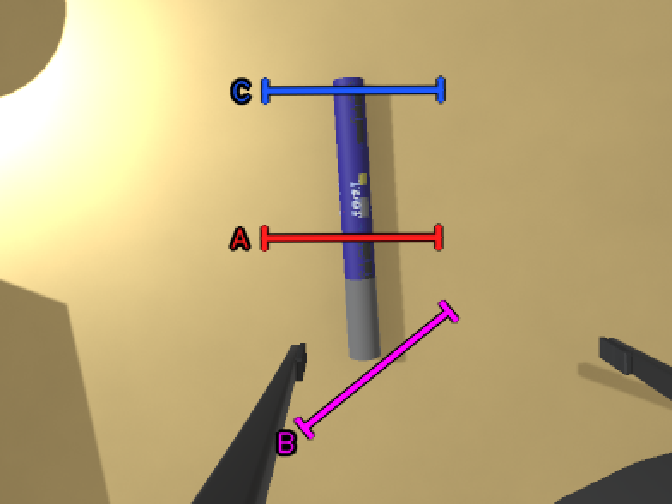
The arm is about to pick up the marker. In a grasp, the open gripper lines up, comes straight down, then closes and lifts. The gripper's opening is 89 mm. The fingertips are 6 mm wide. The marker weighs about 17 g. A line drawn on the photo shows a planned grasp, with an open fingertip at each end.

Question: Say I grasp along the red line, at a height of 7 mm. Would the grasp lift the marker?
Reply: Yes.
